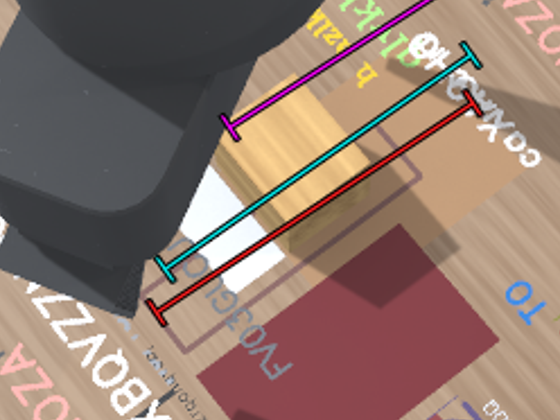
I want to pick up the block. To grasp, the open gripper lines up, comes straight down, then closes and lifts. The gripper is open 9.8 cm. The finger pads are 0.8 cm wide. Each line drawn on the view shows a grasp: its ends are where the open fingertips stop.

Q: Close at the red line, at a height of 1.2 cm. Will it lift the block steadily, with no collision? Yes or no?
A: Yes
